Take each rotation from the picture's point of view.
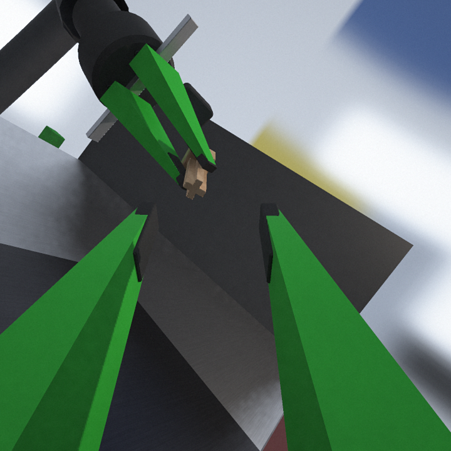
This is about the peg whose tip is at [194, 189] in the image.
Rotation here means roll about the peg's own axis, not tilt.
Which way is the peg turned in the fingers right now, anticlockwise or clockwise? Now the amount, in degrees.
Anticlockwise, 15 degrees
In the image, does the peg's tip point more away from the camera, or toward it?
Toward
